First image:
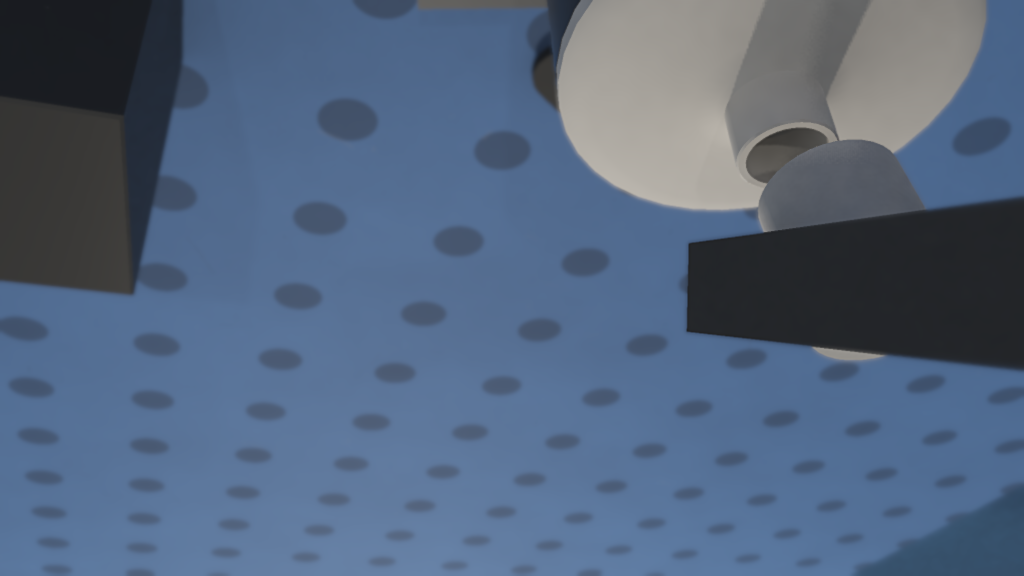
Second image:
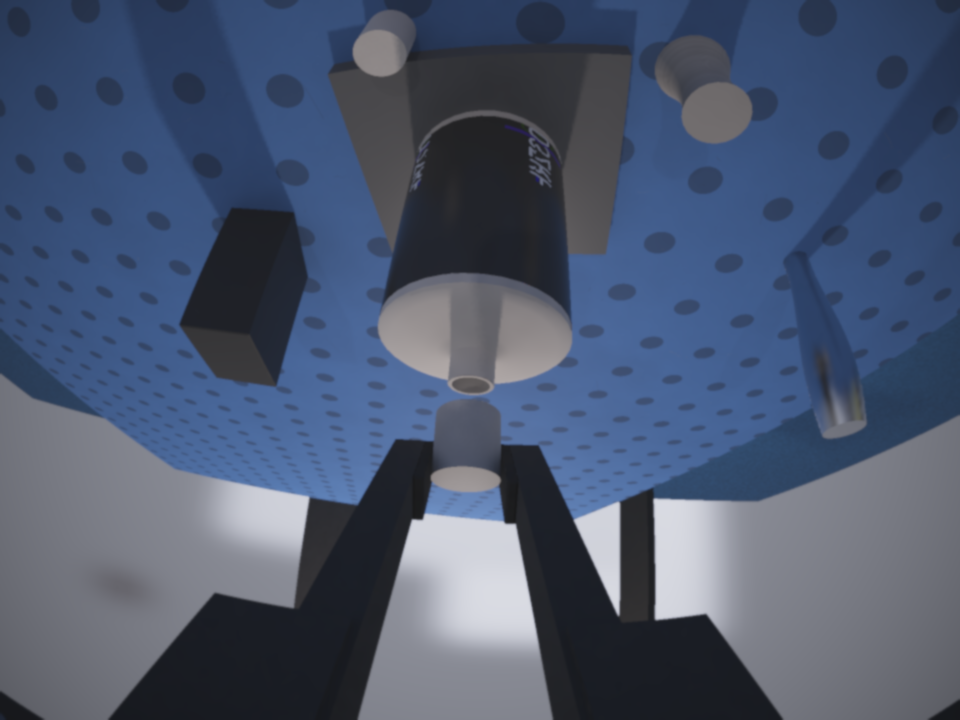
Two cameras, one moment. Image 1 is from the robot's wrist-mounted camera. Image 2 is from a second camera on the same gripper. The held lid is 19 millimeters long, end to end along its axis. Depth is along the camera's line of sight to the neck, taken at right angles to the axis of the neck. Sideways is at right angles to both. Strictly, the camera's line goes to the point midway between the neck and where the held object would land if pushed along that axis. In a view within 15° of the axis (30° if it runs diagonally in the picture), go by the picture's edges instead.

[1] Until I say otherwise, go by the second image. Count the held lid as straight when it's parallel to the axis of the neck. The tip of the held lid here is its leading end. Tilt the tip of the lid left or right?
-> Right
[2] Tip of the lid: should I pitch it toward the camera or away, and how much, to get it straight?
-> Toward, 8.1°
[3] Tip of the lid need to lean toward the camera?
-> Yes
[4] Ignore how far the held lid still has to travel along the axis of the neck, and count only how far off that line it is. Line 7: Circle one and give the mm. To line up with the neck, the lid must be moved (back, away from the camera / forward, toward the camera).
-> Back, away from the camera, 6 mm
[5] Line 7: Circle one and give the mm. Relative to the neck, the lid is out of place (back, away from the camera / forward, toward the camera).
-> Forward, toward the camera, 6 mm
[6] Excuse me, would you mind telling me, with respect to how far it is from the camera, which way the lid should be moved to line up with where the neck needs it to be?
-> Farther from the camera
